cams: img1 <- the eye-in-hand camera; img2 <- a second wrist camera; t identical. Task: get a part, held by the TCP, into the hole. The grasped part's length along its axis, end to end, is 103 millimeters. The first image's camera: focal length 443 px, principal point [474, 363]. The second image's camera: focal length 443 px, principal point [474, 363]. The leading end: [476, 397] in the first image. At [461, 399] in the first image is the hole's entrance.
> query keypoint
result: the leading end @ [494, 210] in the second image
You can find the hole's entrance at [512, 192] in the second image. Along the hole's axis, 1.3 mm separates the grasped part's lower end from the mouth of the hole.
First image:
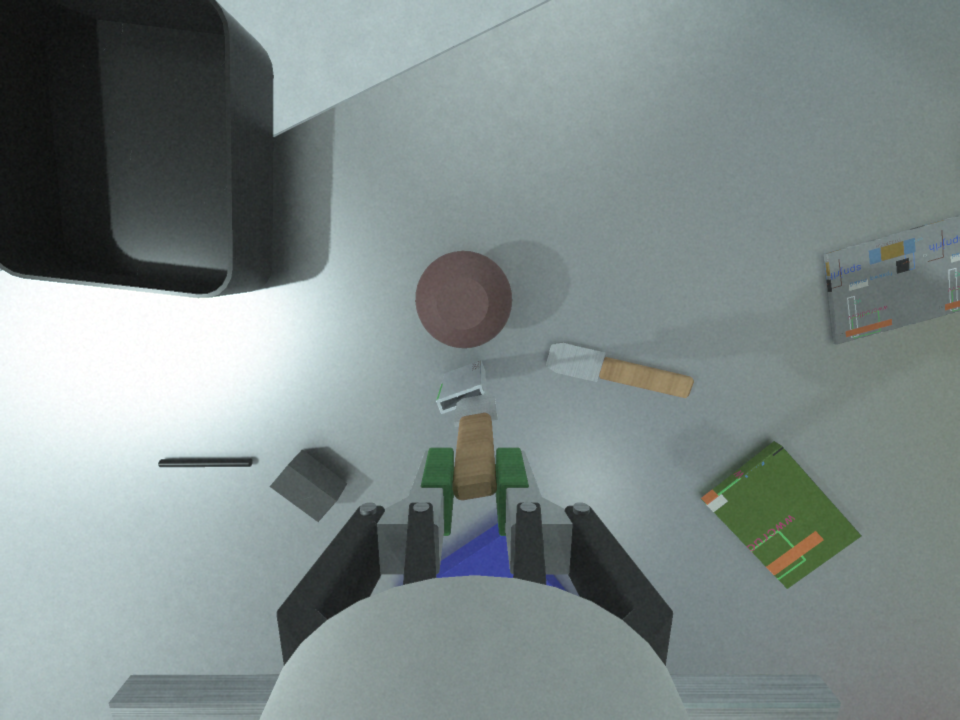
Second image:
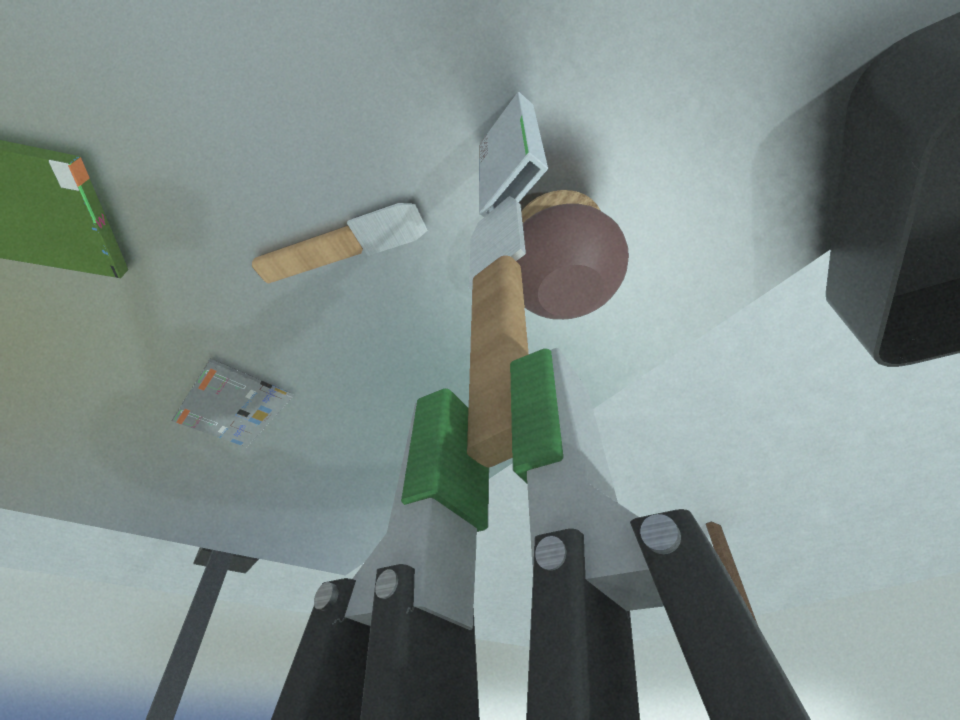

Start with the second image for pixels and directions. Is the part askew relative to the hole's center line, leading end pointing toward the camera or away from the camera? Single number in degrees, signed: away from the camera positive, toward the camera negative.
0
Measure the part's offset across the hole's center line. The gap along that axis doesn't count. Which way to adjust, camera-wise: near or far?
Near.
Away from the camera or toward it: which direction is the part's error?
Away from the camera.
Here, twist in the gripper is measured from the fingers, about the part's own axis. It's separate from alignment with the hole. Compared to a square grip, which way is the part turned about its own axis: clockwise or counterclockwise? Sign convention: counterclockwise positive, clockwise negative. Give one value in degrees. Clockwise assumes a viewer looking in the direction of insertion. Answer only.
11
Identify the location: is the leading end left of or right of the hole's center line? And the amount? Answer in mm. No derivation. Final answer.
6.9 mm left
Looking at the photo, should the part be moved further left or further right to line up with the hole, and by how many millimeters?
Further right, 6.9 mm
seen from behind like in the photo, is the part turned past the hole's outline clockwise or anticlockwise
clockwise
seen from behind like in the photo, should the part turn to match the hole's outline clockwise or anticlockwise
anticlockwise
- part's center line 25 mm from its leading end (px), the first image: [475, 412]
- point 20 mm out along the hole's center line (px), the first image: [459, 411]
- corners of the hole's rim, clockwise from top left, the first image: [440, 402], [479, 388], [482, 396], [443, 410]
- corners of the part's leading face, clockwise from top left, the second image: [478, 222], [509, 195], [511, 198], [480, 224]
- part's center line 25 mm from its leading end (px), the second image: [495, 248]
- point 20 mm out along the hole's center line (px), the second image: [515, 221]
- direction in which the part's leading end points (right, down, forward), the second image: [0.02, -0.74, 0.68]
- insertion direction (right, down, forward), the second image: [0.01, -0.74, 0.67]
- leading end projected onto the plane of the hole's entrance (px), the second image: [494, 208]
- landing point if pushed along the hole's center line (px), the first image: [476, 396]
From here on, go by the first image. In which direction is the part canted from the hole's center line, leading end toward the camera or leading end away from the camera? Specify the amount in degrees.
1° toward
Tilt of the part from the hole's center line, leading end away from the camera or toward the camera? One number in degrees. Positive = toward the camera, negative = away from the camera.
1
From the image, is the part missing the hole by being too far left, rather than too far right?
No
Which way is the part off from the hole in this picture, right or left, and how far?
Right, 8.5 mm
